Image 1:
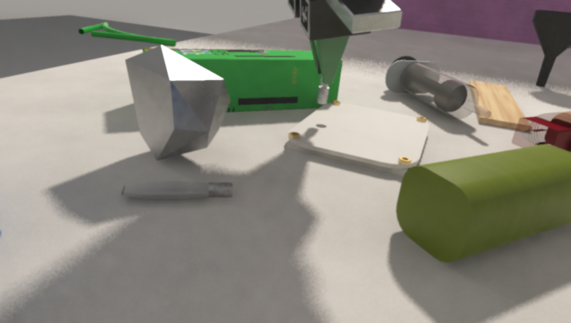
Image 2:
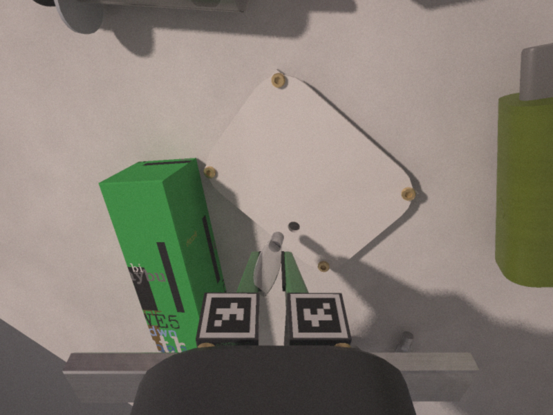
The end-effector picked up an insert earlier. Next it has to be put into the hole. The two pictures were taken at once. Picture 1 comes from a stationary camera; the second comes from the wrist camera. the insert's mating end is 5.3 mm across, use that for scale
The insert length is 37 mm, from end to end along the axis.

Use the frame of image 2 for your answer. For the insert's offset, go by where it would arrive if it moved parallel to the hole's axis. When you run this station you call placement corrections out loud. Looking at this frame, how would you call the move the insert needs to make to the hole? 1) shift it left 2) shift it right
2
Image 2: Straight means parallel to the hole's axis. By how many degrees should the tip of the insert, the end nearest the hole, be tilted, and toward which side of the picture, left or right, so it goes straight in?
3° to the right
